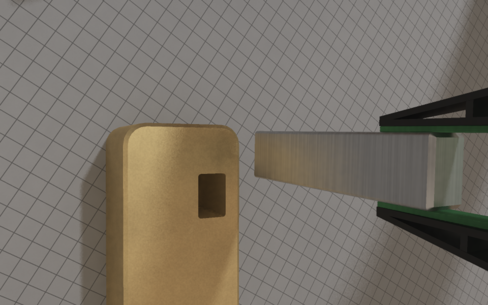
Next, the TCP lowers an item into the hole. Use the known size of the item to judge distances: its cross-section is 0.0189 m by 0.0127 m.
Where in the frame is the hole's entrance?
(212, 195)
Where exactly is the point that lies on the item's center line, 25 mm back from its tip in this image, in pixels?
(302, 157)
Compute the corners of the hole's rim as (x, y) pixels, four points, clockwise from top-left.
(198, 174), (225, 173), (225, 216), (198, 218)
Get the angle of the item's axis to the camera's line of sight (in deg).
32°
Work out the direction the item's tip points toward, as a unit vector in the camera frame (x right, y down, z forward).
[-0.48, -0.05, 0.88]
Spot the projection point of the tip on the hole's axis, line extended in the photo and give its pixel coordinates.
(229, 200)
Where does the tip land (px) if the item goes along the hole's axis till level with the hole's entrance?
(246, 153)
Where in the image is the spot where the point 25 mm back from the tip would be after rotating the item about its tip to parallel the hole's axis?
(301, 155)
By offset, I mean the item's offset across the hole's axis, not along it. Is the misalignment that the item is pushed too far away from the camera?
Yes
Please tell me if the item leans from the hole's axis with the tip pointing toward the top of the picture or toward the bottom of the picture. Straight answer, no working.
up
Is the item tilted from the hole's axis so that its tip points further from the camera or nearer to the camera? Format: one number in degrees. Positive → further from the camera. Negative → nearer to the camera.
-1
